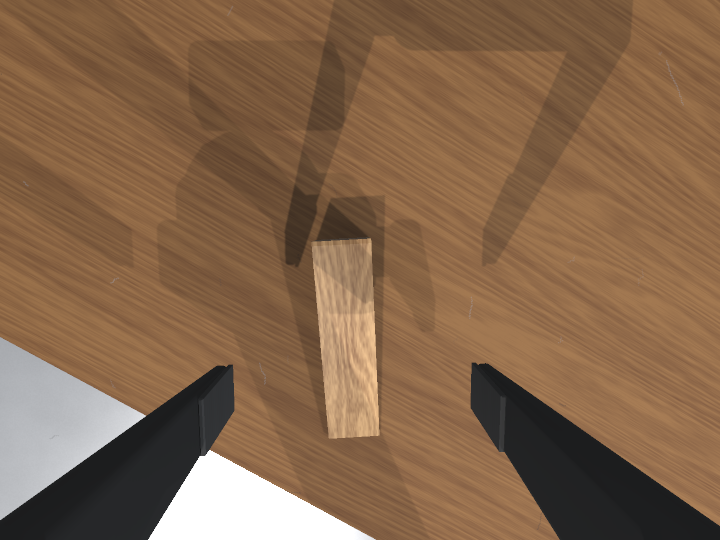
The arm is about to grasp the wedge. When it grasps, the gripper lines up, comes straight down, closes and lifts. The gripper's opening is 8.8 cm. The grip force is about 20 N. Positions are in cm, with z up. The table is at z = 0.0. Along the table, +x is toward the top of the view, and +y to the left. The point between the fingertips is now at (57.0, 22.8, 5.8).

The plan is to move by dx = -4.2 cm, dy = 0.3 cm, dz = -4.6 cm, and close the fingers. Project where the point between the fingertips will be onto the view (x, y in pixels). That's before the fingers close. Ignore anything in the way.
(347, 433)

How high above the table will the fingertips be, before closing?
1.2 cm

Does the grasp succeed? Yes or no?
No

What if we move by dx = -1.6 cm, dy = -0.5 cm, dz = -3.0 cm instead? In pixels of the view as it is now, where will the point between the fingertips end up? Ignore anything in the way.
(363, 394)

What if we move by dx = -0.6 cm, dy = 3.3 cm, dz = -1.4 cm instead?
(270, 388)
